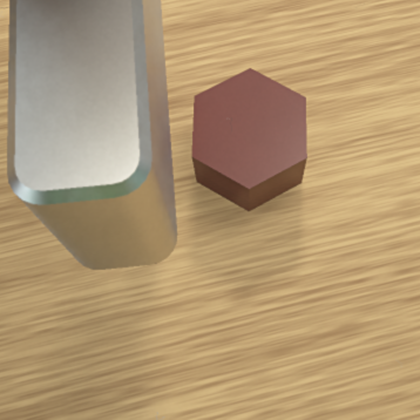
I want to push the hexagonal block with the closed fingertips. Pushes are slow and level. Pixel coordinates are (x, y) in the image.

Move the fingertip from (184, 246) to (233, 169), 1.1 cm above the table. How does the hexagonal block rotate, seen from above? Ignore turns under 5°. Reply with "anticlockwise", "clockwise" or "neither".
neither

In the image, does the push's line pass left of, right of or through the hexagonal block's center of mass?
Through it

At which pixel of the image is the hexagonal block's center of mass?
(249, 140)

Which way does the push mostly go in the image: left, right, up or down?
up
